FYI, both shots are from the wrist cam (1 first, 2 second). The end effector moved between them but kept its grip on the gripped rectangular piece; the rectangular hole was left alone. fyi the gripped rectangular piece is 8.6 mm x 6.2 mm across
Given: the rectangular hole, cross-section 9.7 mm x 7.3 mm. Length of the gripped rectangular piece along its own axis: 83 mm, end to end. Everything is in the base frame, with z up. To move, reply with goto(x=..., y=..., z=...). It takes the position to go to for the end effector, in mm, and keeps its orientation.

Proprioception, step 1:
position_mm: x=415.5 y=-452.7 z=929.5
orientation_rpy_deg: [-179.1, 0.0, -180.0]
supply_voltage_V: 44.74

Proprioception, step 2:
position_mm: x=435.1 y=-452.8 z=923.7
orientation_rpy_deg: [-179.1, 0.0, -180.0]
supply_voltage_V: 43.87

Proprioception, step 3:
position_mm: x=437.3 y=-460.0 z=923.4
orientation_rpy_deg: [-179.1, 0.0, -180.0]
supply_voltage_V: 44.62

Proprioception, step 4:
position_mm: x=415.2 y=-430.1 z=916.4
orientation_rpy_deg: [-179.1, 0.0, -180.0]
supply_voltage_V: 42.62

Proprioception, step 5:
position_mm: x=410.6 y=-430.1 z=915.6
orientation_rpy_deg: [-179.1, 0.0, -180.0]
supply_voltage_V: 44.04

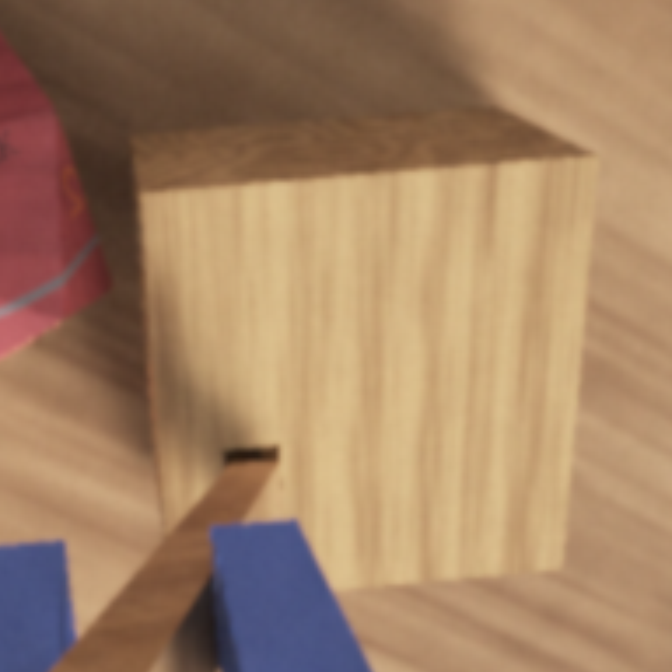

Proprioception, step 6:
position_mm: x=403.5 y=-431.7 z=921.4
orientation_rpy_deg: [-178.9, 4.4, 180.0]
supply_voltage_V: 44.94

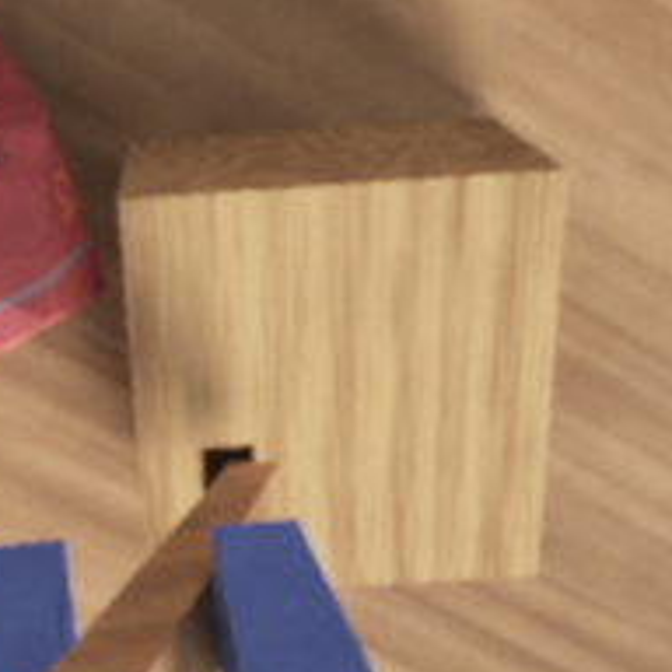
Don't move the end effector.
goto(x=403.5, y=-431.7, z=921.4)

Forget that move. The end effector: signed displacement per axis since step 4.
x=-11.7 y=-1.6 z=5.0
